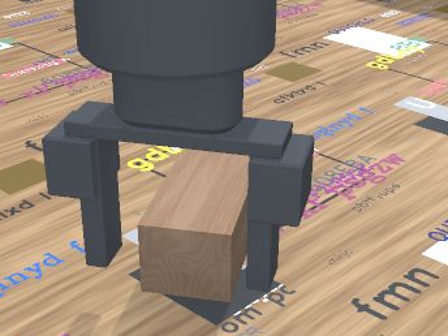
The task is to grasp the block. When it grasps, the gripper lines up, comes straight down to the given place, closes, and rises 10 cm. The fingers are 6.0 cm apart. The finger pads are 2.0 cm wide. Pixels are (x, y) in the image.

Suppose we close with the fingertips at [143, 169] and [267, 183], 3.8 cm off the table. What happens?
The fingers miss it, and close on air.
